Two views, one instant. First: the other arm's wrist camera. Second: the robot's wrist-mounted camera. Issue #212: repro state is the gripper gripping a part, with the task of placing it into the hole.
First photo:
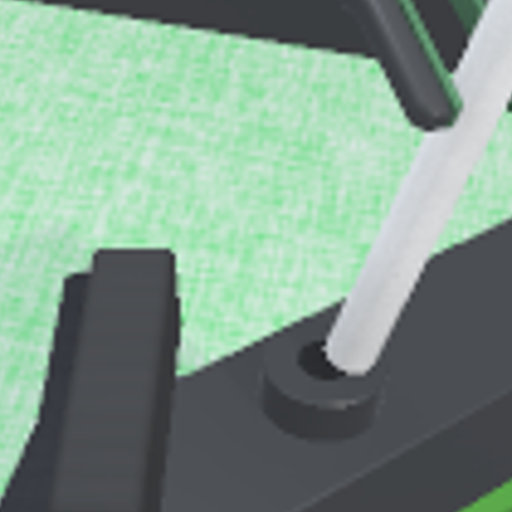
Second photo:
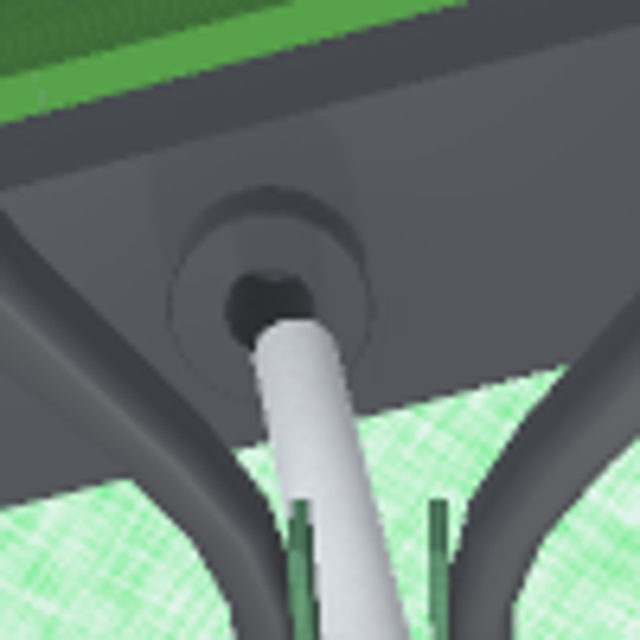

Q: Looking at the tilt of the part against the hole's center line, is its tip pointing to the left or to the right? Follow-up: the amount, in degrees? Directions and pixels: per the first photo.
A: left, 12 degrees
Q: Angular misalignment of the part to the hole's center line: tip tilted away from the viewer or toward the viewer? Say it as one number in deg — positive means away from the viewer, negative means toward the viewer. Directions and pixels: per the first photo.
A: 5
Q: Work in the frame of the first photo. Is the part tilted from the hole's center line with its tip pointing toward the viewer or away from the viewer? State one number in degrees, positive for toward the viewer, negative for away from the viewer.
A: -5
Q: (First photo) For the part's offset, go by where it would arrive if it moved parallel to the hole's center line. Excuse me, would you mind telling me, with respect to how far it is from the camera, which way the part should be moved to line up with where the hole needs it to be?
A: Farther from the camera
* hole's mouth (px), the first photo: [325, 360]
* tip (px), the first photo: [349, 352]
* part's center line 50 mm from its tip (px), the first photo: [467, 115]
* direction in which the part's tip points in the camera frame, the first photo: [-0.31, 0.64, 0.70]
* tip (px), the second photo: [295, 355]
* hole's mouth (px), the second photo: [270, 311]
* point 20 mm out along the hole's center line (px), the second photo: [266, 388]
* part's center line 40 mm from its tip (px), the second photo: [354, 612]
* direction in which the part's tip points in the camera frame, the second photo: [-0.19, -0.61, 0.77]
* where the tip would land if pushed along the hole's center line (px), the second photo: [295, 342]
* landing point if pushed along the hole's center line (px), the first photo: [347, 369]
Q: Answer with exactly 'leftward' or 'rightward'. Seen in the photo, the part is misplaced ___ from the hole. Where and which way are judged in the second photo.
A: rightward
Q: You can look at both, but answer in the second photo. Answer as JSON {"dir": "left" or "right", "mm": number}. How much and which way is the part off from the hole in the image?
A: {"dir": "right", "mm": 2.5}
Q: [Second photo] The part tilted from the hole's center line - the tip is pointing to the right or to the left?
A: left
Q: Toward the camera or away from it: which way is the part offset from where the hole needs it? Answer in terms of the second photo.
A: Away
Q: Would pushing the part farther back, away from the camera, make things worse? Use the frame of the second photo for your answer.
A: Yes
